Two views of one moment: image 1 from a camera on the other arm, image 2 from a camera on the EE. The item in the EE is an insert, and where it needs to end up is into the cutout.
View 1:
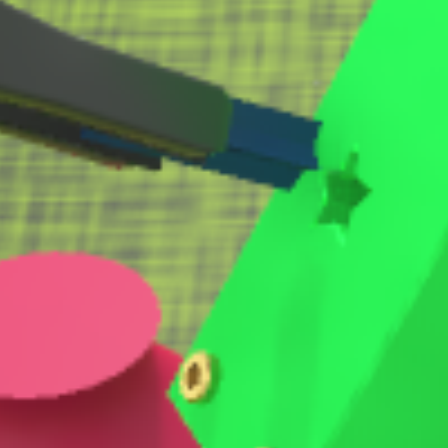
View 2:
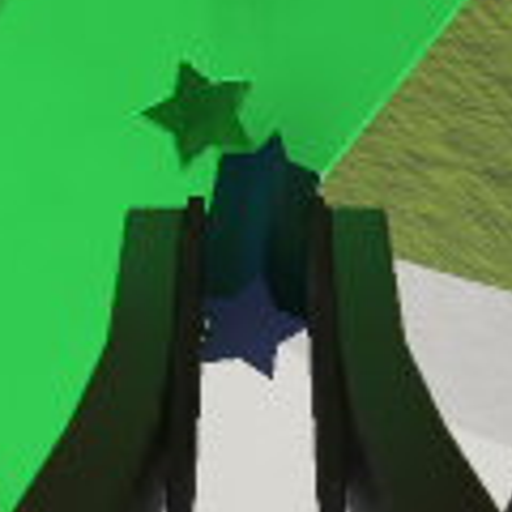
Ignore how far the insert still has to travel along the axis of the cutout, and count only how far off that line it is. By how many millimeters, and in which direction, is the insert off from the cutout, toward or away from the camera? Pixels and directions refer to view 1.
6 mm away from the camera

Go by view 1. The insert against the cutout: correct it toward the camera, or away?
toward the camera

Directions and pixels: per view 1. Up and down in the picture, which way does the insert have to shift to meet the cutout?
Down

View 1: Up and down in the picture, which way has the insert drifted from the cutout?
Up
